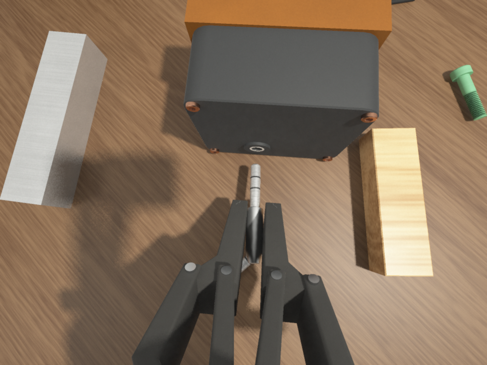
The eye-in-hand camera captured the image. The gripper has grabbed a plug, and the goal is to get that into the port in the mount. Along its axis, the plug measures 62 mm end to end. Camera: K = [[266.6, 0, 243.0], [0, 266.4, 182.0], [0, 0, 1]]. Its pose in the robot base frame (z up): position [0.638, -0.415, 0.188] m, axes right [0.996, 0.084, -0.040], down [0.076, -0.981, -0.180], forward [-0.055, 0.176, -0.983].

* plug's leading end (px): (255, 165)
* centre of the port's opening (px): (256, 149)
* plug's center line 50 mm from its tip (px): (254, 242)
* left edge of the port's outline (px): (251, 148)
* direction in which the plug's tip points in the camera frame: [0.03, -0.93, 0.37]
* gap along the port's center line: 10 mm
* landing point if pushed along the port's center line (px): (256, 150)

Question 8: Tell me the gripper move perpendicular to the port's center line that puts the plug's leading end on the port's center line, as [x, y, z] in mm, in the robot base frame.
[0.1, 0.0, 2.6]

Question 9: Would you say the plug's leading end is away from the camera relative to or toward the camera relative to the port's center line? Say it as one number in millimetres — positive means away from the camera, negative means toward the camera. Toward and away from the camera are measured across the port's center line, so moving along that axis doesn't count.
3

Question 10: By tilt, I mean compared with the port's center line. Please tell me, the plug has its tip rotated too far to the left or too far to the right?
Too far to the left.

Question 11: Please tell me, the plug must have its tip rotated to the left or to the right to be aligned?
To the right.

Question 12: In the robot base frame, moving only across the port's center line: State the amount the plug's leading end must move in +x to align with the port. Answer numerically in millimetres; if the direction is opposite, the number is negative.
0

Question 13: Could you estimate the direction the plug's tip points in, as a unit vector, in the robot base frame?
[-0.06, 0.98, -0.20]

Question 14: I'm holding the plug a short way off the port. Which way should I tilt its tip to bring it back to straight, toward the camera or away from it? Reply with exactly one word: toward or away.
toward

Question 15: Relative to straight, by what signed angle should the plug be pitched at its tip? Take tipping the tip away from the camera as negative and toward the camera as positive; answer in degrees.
+11°
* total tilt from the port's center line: 12°
